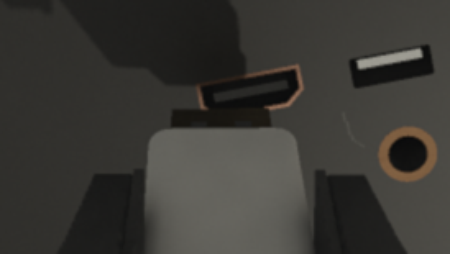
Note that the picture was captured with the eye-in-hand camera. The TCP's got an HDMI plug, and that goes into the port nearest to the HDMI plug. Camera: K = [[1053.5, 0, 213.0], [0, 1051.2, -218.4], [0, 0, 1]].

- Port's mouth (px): (251, 93)
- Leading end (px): (220, 121)
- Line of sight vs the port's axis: 25 degrees
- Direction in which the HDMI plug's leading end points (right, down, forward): [-0.03, -0.25, 0.97]
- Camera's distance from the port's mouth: 16.5 cm
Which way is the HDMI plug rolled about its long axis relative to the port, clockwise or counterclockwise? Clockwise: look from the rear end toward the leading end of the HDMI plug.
Clockwise
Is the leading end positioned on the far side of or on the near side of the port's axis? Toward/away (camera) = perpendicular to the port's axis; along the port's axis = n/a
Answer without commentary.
Far side
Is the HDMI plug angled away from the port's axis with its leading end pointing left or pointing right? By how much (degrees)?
1 degree left
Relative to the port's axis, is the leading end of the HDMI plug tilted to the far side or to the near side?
Near side
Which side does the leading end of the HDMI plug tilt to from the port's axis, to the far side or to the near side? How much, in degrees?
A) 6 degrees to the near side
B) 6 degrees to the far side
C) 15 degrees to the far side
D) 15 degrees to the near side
A
